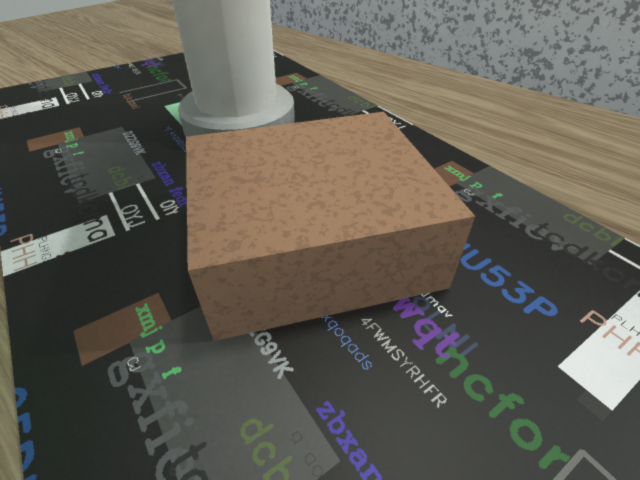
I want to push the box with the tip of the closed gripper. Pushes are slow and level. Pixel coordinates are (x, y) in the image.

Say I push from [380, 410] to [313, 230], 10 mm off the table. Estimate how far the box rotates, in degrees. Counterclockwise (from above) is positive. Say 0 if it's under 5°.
0
